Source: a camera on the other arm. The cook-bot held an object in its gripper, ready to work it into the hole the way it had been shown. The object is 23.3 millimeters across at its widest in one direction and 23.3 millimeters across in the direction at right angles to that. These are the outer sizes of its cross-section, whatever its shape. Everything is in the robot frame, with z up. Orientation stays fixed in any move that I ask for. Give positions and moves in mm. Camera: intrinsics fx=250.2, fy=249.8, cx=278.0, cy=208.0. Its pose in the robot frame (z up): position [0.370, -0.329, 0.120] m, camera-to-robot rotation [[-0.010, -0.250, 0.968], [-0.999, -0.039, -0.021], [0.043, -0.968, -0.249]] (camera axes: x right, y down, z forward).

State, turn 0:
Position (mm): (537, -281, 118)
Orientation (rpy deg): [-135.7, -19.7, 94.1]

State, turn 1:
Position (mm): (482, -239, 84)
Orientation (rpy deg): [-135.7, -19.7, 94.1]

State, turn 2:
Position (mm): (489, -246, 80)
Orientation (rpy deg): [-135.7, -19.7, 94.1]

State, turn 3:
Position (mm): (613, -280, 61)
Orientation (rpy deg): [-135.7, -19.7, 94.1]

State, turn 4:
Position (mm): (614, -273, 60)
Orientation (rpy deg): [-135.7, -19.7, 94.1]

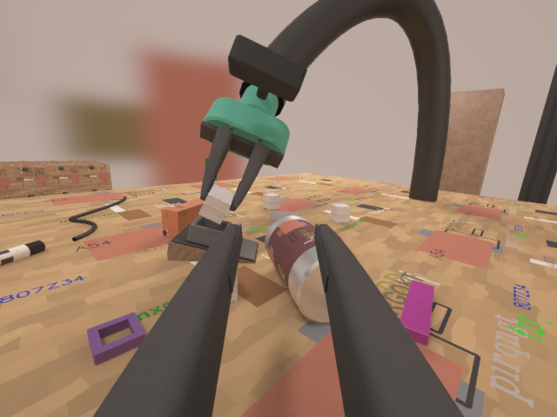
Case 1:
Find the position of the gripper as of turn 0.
(537, -281, 118)
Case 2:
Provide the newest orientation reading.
[-135.7, -19.7, 94.1]
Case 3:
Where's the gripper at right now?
(614, -273, 60)
